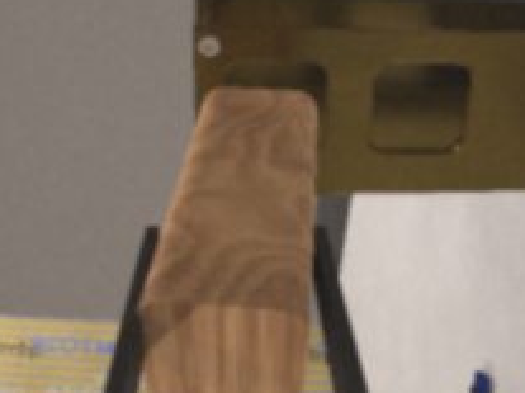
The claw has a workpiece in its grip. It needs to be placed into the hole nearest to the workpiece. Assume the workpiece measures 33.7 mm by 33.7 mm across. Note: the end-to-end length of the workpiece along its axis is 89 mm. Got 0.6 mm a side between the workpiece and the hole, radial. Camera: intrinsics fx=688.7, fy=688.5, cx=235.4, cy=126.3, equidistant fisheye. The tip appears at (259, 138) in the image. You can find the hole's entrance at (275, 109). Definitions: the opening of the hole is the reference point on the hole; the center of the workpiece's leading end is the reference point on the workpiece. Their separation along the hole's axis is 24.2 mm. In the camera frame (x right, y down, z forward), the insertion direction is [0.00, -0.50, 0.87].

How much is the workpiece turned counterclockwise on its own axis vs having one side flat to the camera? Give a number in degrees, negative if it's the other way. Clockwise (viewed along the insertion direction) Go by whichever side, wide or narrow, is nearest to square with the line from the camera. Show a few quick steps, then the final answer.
Across its tip, its midline runs from (204, 135) to (314, 141)
Square to the camera, that would run from (205, 129) to (313, 146)
So it's rolled about 7° counterclockwise
=> 7

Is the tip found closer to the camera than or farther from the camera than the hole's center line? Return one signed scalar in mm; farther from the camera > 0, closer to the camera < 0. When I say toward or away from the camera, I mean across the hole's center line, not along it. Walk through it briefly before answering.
Tip at (259, 138), hole at (275, 109)
Gap along the axis ≈ 24.2 mm
Pushed straight in, it lands at (257, 101)
Its miss has a component of 10.1 px closer to the camera
Scale that way ≈ 2.61 px/mm
Offset = 10.1 / 2.61 = 3.9 mm
=> -3.9

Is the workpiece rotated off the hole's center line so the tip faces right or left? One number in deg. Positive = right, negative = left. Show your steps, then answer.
Tip at (259, 138)
50 mm back along its center line: (242, 243)
If it were straight, that would be at (265, 242)
The difference has a component of 22.9 px left
At about 4.08 px/mm, that's 22.9 / 4.08 = 5.6 mm
Its rear end leans asin(5.6 / 50) = 6° that way, so its tip points right
=> 6

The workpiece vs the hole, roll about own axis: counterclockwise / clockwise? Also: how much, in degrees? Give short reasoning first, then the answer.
Across its tip, its midline runs from (204, 135) to (314, 141)
Matched to the hole, that would run from (204, 135) to (314, 141)
So it's rolled about 0°
=> 0 deg

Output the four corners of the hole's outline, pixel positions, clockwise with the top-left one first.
(223, 62), (329, 63), (323, 153), (224, 153)

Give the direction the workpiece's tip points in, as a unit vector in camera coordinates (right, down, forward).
[0.11, -0.50, 0.86]

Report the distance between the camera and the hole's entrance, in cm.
23.3 cm

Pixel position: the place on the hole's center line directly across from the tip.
(279, 147)
